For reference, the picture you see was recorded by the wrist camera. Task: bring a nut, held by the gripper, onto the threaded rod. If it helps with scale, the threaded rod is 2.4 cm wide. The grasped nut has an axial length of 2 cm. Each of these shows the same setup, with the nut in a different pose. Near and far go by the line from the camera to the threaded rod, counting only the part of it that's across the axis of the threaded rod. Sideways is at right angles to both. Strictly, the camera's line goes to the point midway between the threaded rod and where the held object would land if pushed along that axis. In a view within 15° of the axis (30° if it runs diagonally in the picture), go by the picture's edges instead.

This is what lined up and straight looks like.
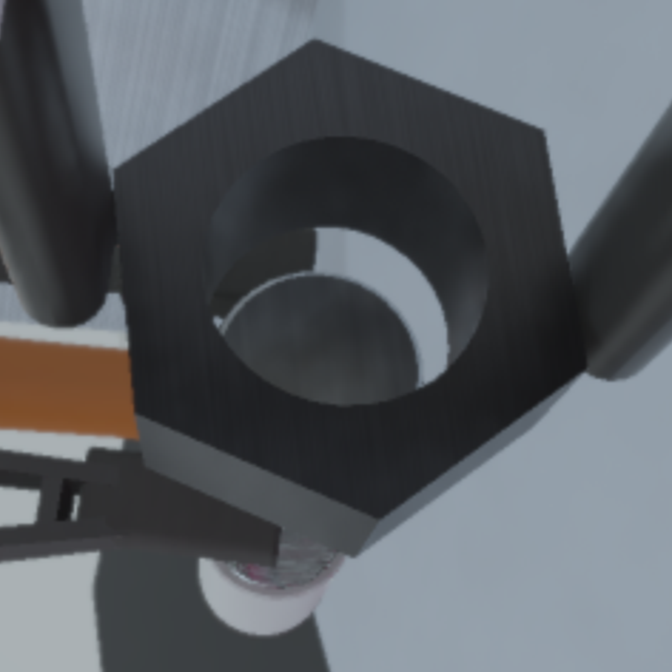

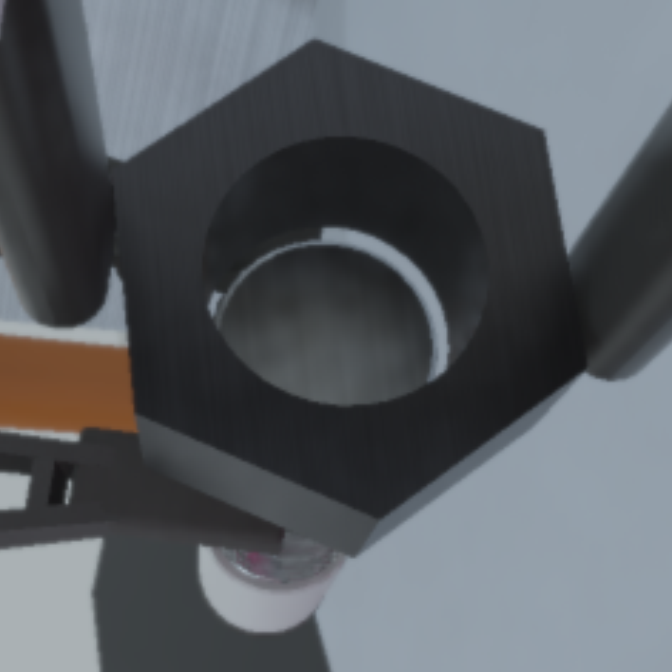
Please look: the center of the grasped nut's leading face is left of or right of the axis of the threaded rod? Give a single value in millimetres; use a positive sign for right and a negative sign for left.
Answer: -0.1

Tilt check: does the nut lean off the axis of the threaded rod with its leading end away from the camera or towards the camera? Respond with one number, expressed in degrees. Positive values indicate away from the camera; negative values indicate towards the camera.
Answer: 0

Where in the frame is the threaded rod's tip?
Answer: (325, 344)

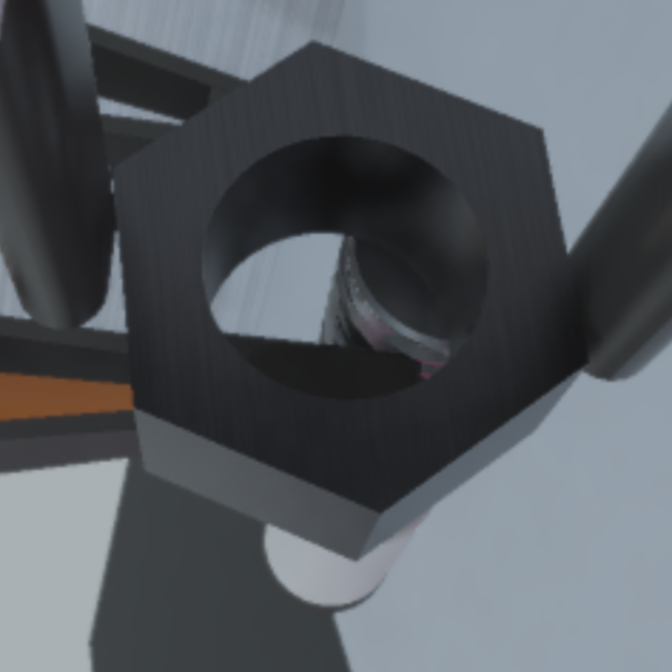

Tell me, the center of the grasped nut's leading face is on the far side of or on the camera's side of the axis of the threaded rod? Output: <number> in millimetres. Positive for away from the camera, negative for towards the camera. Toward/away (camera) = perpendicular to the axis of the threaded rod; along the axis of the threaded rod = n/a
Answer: -15.9

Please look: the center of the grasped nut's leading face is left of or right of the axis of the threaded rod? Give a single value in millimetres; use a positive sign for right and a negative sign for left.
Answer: -9.2

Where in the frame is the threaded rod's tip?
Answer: (458, 244)

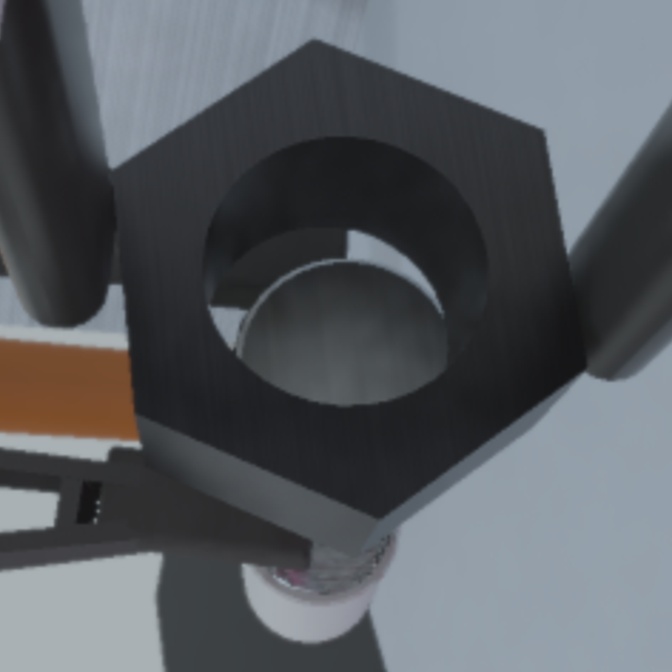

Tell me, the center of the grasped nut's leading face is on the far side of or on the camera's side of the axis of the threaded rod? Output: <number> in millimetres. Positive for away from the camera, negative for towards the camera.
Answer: 1.1

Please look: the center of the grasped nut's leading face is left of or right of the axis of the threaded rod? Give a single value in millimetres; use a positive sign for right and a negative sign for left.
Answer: -2.5

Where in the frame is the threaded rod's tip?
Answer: (347, 361)

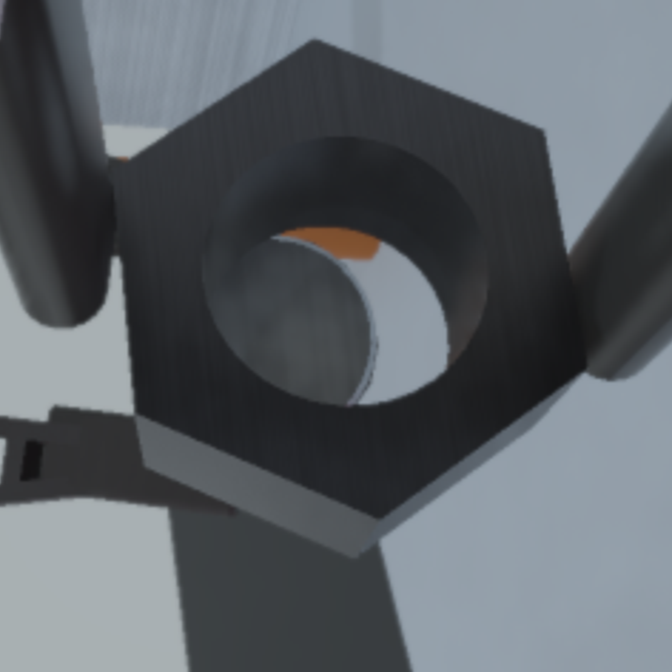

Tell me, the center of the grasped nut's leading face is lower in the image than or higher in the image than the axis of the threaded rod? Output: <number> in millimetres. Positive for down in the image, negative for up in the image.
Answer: 1.7

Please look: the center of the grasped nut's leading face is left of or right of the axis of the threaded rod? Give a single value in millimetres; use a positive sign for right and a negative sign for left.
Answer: 5.5

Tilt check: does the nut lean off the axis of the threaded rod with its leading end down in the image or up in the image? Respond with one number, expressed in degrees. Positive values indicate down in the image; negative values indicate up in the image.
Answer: 10

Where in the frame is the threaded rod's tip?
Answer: (270, 338)

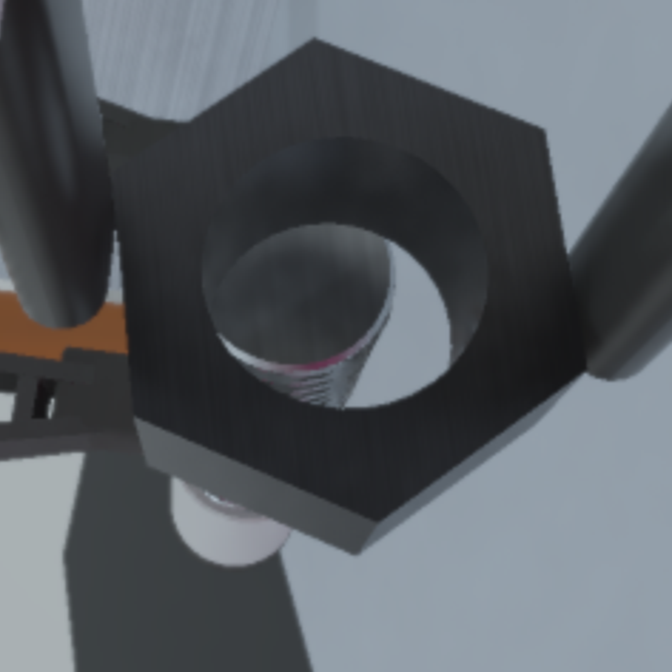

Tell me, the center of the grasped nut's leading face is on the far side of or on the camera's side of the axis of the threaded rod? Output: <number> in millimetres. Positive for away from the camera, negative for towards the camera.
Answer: -9.4

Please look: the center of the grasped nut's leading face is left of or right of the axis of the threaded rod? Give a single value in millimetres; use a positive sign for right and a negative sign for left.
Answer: 5.7

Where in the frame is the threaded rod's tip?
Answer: (291, 269)
